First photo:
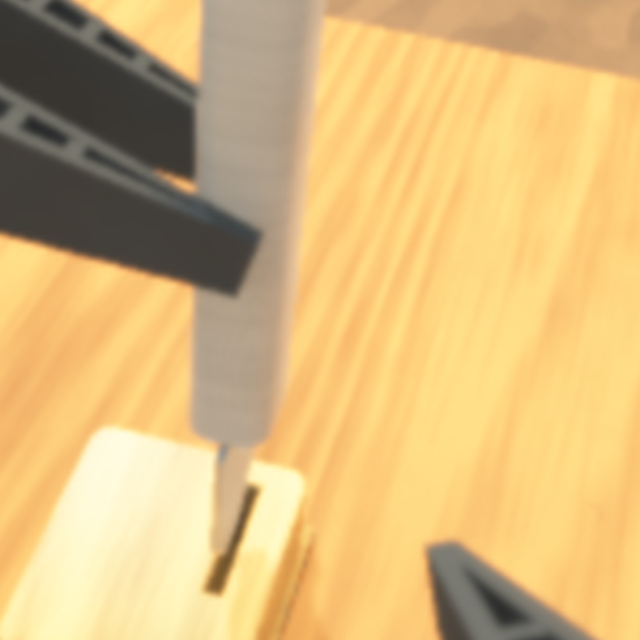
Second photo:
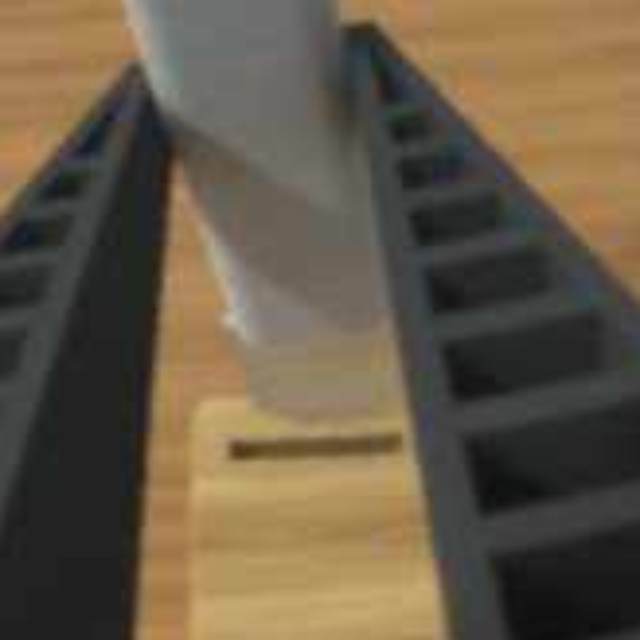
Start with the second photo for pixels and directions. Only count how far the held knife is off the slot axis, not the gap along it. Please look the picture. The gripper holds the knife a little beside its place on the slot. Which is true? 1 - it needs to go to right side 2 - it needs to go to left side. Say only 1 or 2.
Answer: 2
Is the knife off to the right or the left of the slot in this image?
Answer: The right
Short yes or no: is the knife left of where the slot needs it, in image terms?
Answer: No
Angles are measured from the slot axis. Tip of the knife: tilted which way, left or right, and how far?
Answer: 9° to the right
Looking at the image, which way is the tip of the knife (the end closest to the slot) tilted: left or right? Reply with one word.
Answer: right
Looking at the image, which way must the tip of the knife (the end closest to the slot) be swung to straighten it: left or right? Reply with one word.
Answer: left
